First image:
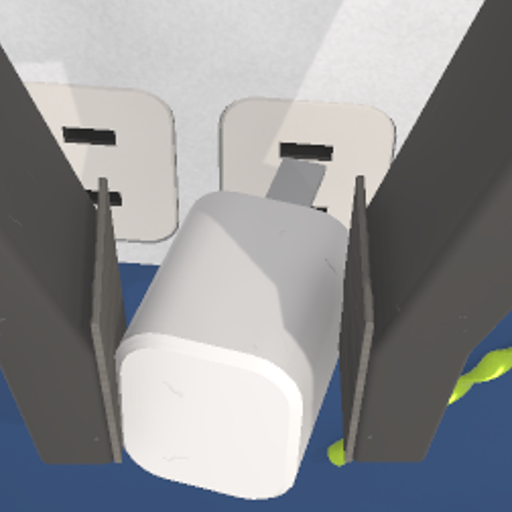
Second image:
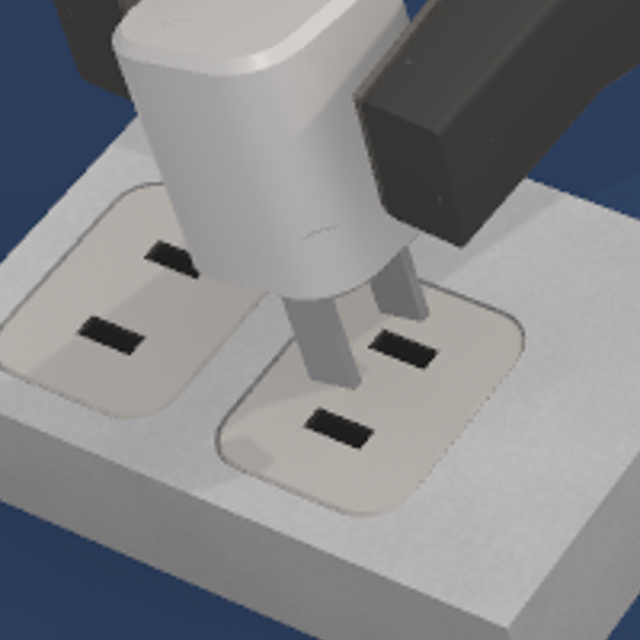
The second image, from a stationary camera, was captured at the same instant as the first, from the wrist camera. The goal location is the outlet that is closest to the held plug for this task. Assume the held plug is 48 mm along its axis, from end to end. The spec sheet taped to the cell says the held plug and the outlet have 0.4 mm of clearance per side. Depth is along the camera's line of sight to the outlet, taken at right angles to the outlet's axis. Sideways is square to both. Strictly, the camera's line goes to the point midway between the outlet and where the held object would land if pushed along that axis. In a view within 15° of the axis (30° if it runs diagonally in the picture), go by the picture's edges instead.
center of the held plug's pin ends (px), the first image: (302, 199)
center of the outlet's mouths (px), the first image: (303, 183)
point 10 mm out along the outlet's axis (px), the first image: (299, 232)
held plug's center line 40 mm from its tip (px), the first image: (222, 383)
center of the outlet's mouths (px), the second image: (371, 388)
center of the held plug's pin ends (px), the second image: (371, 349)
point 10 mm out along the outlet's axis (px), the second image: (353, 331)
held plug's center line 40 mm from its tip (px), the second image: (270, 53)
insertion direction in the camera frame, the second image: [0.05, 0.68, 0.73]
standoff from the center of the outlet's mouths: 5 mm
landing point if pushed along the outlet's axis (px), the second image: (380, 377)
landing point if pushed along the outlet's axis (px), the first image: (304, 174)
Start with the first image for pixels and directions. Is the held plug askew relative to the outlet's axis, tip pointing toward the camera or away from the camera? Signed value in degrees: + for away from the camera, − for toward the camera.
8.4
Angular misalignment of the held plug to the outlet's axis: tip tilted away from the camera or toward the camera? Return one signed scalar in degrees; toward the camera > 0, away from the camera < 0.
-8.4
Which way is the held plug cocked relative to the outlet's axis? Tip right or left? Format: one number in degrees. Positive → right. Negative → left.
11.6
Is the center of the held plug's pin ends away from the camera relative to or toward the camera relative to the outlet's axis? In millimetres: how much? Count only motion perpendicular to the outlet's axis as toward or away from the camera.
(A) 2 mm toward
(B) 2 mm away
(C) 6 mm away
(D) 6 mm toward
A
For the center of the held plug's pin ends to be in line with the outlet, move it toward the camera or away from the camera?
away
